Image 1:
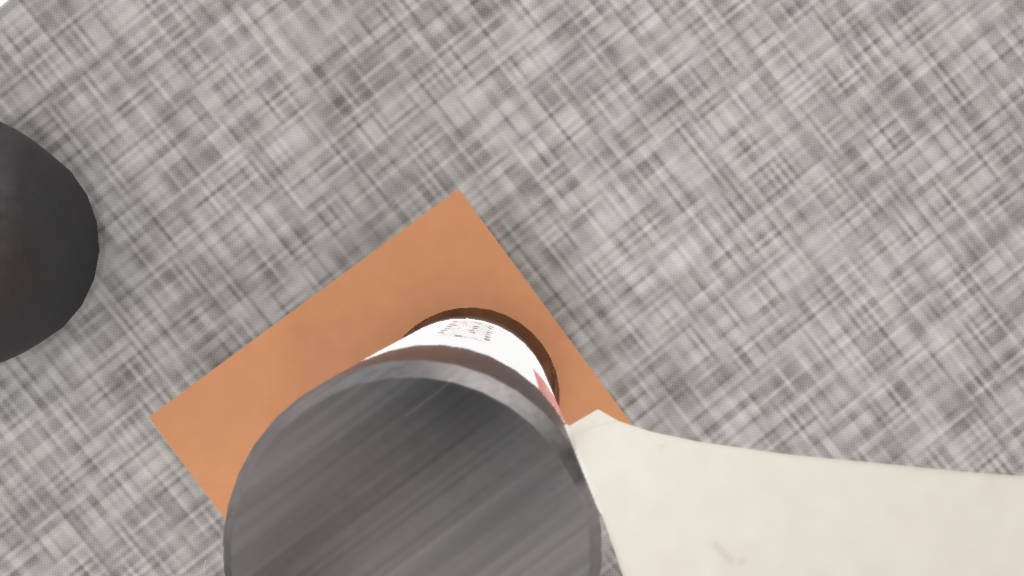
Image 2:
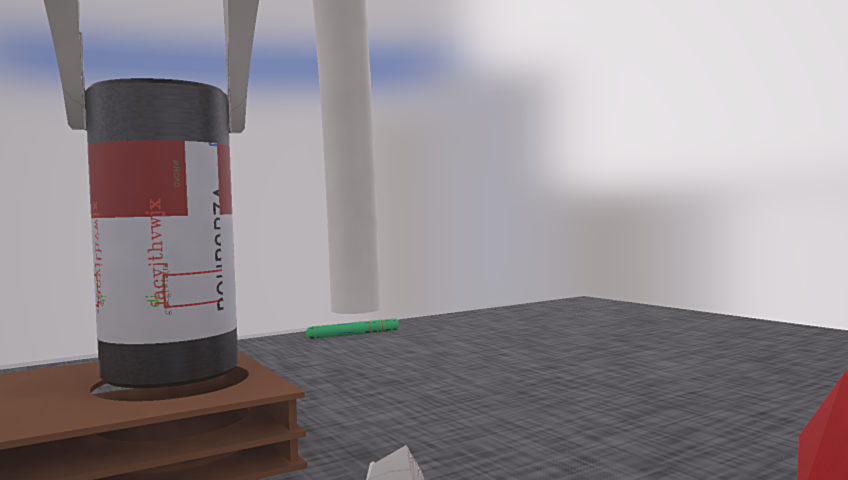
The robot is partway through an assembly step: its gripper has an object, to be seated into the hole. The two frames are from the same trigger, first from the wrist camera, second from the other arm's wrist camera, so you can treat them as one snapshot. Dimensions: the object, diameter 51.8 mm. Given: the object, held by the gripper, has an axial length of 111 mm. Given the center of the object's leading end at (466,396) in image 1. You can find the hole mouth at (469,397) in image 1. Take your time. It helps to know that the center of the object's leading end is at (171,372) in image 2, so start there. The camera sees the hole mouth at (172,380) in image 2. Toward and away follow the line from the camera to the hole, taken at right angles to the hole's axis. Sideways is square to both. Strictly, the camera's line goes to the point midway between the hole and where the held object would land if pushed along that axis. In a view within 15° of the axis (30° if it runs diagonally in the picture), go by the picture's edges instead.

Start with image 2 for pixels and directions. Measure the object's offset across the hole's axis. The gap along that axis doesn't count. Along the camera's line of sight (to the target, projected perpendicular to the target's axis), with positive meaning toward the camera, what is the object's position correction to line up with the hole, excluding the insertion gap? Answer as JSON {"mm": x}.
{"mm": 1}
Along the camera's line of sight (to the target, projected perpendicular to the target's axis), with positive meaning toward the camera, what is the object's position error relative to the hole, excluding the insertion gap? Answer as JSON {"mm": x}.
{"mm": -1}
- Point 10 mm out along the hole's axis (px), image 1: (467,403)
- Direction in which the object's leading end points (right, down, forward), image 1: [0.00, -0.01, 1.00]
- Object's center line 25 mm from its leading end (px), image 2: (168,309)
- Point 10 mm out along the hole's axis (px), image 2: (171,355)
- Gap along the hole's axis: 3 mm
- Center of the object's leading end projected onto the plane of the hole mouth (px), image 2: (171,379)
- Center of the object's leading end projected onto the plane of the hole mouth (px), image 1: (466,394)
